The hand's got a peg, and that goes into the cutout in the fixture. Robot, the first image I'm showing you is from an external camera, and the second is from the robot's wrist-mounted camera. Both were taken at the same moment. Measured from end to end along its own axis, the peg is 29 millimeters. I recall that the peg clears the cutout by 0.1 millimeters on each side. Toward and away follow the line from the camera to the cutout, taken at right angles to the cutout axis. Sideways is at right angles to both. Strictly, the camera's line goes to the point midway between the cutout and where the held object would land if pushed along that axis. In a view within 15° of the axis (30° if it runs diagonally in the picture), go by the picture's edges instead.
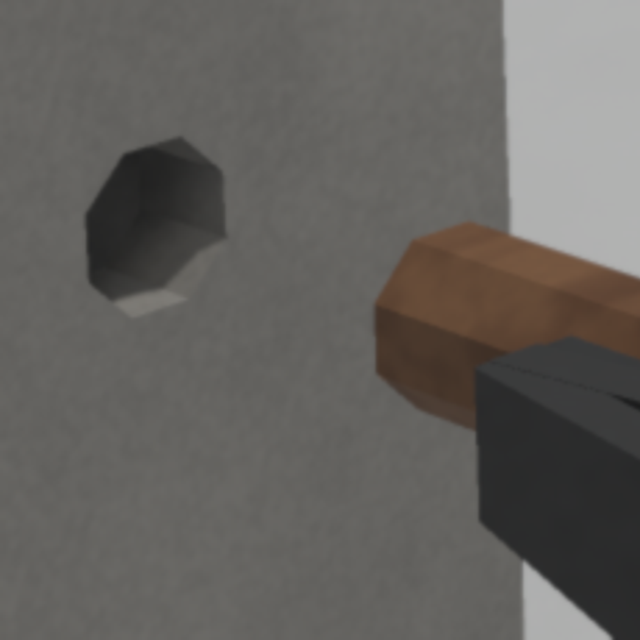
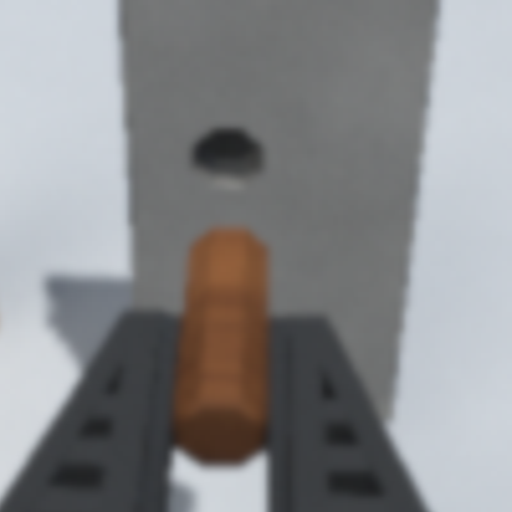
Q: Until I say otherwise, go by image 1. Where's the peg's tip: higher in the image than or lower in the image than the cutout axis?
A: higher

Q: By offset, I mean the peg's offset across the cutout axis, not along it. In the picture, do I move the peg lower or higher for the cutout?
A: Move it lower in the picture.
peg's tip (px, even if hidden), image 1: (437, 313)
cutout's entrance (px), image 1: (156, 226)
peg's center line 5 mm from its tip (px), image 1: (503, 336)
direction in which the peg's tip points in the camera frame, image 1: [-0.73, -0.14, 0.68]
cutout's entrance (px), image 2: (227, 158)
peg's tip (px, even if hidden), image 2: (228, 257)
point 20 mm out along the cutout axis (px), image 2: (222, 247)
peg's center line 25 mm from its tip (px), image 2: (221, 408)
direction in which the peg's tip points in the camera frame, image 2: [0.03, -0.55, 0.83]
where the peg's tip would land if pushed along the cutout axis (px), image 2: (233, 156)
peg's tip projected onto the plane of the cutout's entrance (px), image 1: (168, 217)
